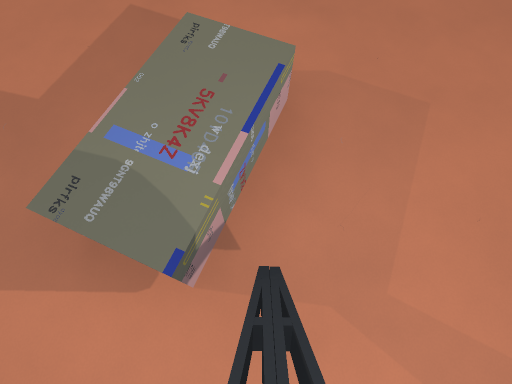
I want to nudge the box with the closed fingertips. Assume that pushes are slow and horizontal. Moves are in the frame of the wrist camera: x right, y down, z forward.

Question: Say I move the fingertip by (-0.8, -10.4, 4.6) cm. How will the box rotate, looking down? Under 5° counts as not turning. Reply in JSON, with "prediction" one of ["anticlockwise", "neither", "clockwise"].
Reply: {"prediction": "anticlockwise"}
